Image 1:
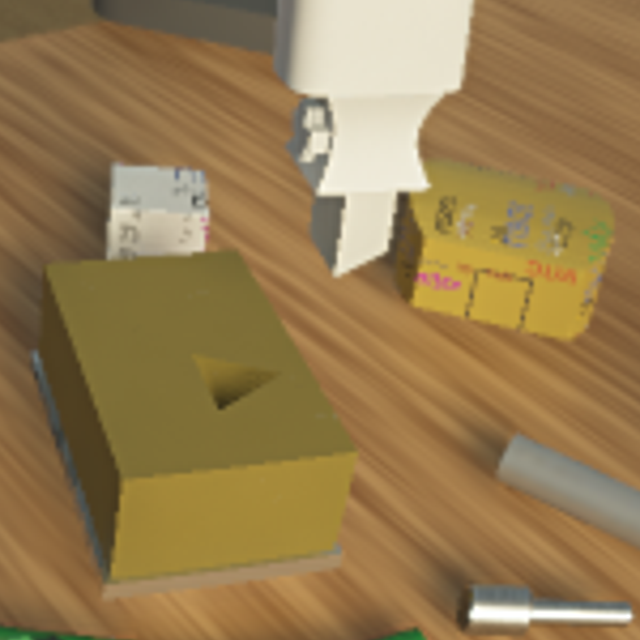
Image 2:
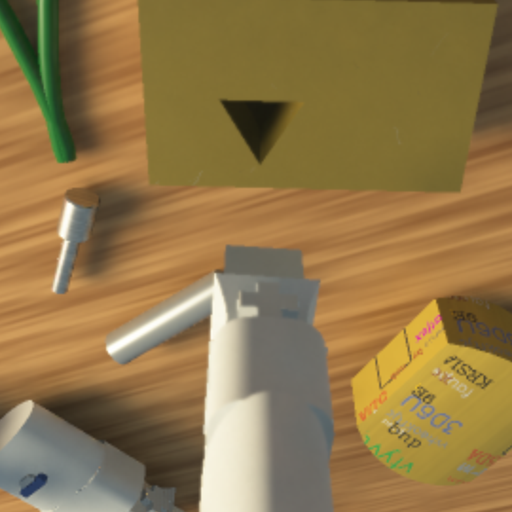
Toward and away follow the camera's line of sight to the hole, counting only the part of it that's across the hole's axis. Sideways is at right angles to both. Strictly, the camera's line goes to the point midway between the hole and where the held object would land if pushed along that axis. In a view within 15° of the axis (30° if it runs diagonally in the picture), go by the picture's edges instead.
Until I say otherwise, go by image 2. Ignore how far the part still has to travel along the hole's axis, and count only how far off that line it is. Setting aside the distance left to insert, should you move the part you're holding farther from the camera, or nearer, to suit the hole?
Nearer
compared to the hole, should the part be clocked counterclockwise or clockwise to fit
counterclockwise
